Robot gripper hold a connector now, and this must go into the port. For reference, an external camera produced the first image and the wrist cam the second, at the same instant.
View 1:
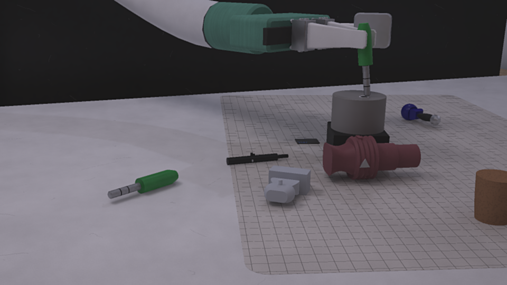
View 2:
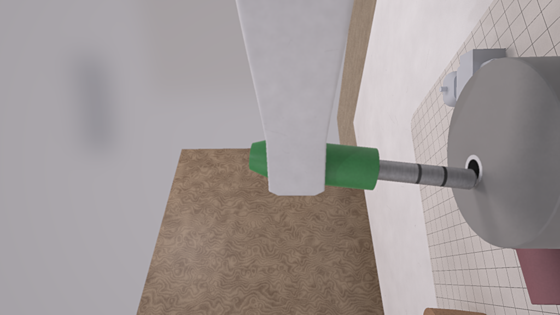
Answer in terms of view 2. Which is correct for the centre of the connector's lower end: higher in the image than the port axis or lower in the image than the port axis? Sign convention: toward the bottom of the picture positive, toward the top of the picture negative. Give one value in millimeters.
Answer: 3.0

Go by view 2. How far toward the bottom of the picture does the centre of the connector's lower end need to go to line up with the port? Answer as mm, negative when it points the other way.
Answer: -3.0

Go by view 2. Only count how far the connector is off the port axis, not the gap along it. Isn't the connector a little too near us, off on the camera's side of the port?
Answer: Yes

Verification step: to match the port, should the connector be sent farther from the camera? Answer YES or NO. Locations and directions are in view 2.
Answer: YES

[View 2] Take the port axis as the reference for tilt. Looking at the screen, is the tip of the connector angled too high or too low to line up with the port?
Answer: Too low
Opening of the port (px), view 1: (363, 96)
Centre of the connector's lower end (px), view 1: (367, 95)
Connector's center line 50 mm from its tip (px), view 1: (364, 43)
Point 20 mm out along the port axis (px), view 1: (365, 76)
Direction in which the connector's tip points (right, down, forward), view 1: [0.10, 0.96, 0.25]
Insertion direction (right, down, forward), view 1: [-0.01, 0.96, 0.27]
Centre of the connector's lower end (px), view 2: (472, 179)
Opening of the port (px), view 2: (473, 170)
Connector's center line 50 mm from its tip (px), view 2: (309, 162)
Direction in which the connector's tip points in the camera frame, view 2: [0.99, 0.10, -0.06]
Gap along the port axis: 1.0 mm
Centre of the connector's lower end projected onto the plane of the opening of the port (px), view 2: (476, 179)
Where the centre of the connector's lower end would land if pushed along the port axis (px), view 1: (367, 96)

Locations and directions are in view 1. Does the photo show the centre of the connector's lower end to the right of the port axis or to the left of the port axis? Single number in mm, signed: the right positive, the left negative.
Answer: 3.0

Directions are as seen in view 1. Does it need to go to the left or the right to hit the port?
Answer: left
